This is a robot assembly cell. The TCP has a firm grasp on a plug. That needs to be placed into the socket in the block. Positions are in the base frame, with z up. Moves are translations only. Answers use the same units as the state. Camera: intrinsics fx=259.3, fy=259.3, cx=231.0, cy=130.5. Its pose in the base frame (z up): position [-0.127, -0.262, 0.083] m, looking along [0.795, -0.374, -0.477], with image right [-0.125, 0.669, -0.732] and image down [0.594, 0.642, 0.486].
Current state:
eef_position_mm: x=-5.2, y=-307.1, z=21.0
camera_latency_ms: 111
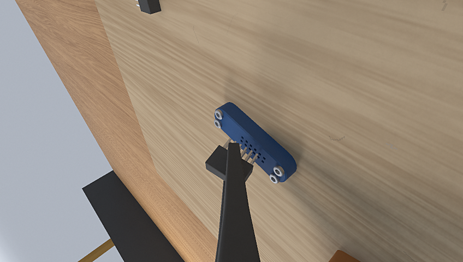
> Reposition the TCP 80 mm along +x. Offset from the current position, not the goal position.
x=80.0, y=0.0, z=0.0

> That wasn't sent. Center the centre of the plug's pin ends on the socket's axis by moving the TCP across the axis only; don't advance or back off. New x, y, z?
x=-3.1, y=-303.9, z=21.0
